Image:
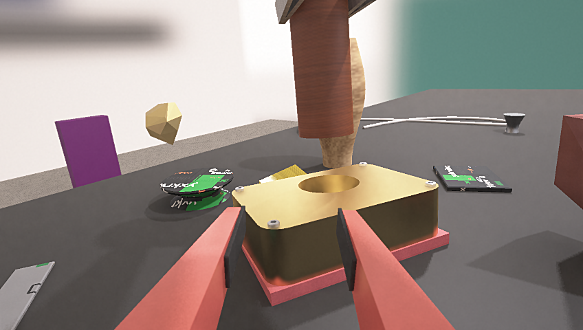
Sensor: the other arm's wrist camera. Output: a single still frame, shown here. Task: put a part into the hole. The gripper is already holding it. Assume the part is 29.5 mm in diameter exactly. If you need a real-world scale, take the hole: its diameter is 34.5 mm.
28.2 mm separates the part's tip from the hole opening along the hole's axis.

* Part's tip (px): [326, 134]
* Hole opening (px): [328, 183]
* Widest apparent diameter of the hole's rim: 61 px
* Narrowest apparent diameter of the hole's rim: 18 px
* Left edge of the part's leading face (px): [299, 136]
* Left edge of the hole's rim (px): [298, 184]
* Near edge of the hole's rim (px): [329, 192]
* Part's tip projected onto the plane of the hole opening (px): [329, 184]
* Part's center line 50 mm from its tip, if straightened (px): [319, 35]
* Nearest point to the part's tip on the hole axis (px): [325, 133]
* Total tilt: 0°
